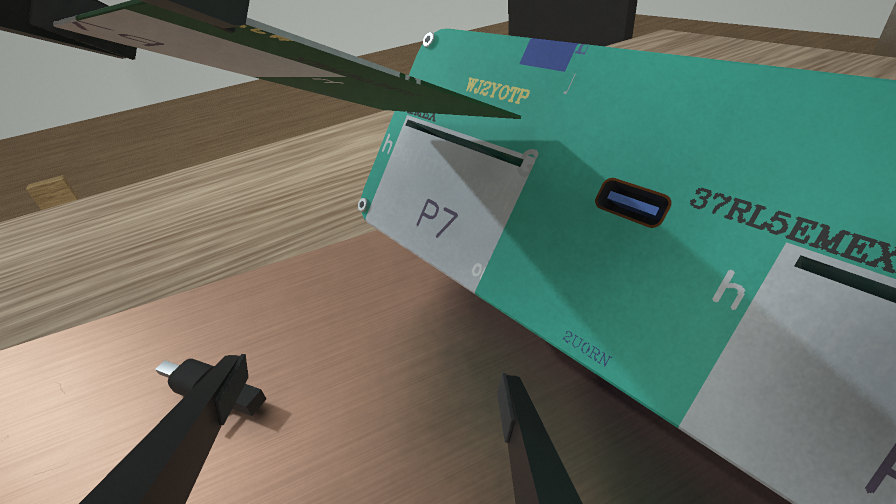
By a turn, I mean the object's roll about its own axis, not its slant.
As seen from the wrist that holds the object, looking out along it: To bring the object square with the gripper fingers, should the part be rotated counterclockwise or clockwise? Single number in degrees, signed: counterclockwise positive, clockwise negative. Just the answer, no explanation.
1
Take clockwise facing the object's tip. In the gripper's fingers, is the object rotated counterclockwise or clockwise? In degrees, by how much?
1° counterclockwise
